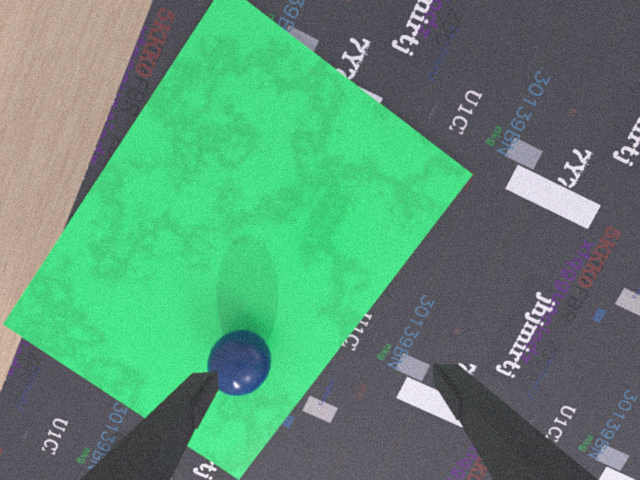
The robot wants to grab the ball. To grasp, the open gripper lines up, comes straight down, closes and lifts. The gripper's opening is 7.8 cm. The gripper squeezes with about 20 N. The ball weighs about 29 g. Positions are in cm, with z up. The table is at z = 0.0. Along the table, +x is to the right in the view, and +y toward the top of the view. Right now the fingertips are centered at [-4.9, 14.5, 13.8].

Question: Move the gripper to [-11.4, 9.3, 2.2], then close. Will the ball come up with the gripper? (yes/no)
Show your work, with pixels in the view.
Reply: Open fingertips: [177, 365] and [285, 361]
Their height above the table: 2.2 cm
Way in: clear.
The fingers overlap it by 2.3 cm from their tips.
Width at the pads: 4.4 cm
Once gripped, the pads press on it head-on.
Weight: about 29 g
Center of mass: [240, 361], 0.2 cm horizontally from the middle of where it's gripped
The pads can hold that.
Answer: yes

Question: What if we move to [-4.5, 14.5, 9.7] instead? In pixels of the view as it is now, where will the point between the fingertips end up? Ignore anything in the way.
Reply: [331, 333]

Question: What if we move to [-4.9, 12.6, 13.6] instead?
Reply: [325, 421]

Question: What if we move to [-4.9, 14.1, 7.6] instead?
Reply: [323, 325]

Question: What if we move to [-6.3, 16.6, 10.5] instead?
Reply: [291, 296]
